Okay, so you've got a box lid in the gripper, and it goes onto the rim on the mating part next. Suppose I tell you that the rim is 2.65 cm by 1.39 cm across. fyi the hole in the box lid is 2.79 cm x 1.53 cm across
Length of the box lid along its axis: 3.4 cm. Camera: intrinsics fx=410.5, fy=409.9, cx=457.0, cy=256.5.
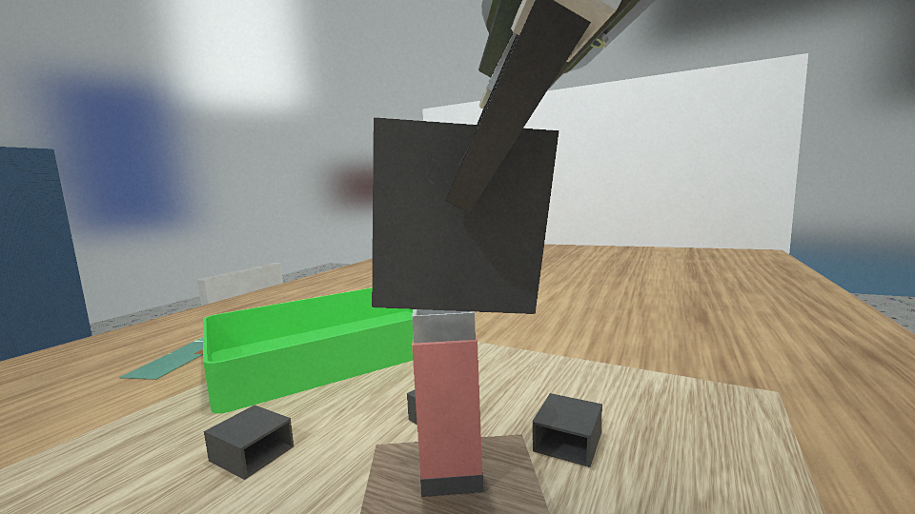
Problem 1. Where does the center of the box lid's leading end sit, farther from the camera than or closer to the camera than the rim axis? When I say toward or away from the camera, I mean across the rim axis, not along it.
Closer
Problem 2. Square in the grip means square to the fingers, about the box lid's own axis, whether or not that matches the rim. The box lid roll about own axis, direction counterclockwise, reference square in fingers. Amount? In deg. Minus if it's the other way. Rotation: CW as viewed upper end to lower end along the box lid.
+0.7
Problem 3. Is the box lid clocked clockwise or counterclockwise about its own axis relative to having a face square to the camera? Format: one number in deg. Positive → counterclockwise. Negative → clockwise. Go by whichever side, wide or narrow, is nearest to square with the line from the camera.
+3.7
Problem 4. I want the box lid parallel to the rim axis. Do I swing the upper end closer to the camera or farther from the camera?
Farther
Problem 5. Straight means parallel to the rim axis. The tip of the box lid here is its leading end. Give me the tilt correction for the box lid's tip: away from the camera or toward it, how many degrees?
Toward the camera, 6.7°
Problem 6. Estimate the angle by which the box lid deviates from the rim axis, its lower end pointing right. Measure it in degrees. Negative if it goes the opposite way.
-6.0
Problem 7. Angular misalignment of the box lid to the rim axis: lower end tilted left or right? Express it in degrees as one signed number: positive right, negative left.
-6.0
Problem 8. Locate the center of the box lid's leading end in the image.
(452, 293)
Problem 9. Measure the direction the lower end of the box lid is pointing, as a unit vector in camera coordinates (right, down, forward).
[-0.07, 0.96, 0.28]
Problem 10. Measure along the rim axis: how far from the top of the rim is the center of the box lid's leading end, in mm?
30.7 mm
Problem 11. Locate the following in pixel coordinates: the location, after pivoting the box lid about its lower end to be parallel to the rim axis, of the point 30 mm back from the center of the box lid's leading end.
(445, 149)
